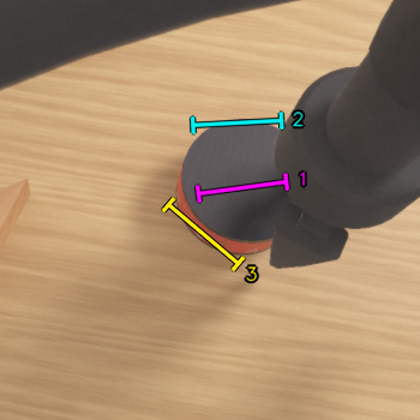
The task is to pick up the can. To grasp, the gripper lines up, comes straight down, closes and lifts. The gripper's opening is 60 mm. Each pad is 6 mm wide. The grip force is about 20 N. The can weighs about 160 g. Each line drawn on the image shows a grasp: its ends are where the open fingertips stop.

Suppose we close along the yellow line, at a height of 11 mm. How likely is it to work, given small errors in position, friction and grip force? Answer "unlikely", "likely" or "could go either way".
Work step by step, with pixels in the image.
Open fingertips: [168, 204] and [238, 263]
Way in: clear.
The fingers overlap it by 24 mm from their tips.
They meet a corner or a slope.
That's too steep for friction to hold.
Answer: unlikely
